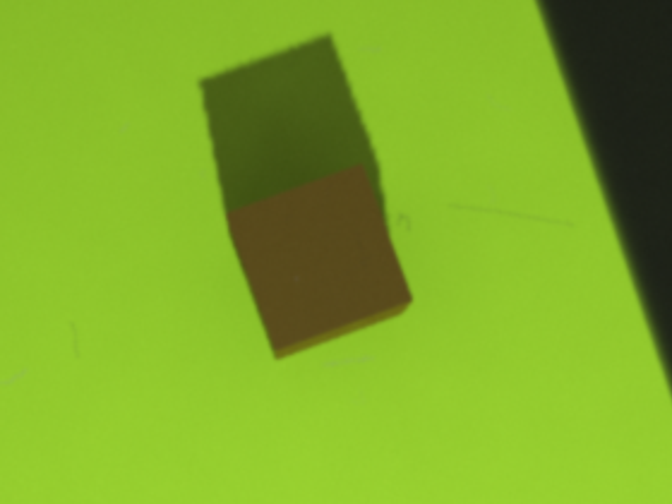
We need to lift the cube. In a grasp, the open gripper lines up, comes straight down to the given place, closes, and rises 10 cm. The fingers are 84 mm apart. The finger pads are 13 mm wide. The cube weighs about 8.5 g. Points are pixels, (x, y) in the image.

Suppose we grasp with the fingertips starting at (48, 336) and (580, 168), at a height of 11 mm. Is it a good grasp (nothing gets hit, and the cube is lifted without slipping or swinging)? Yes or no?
Yes
